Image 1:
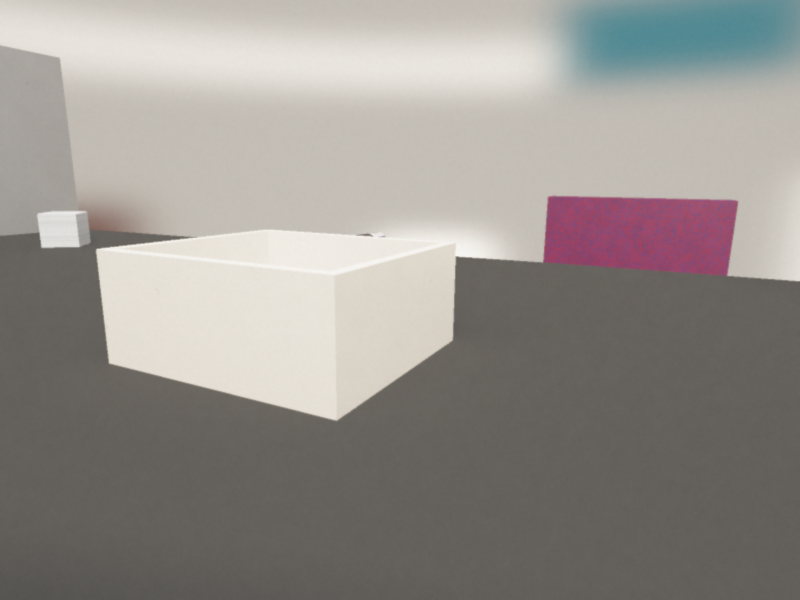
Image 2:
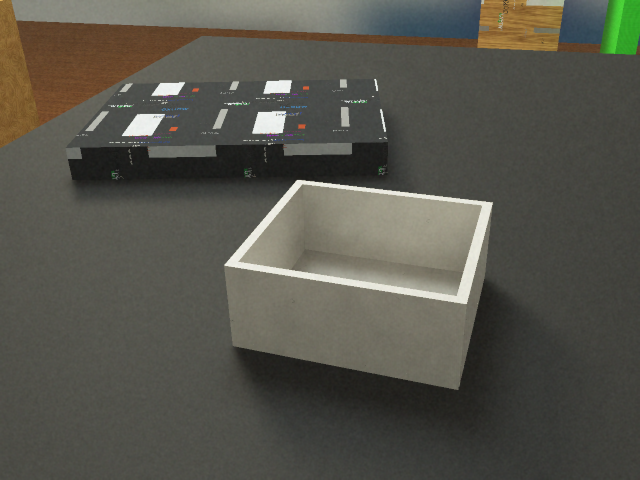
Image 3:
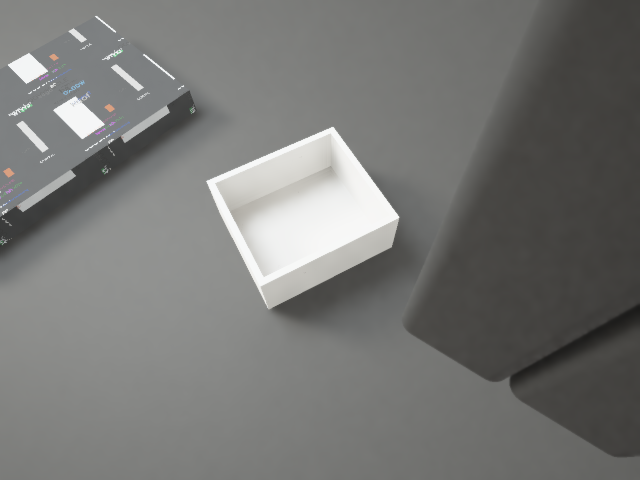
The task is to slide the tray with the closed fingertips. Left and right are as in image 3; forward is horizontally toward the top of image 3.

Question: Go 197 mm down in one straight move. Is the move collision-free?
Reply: Yes.
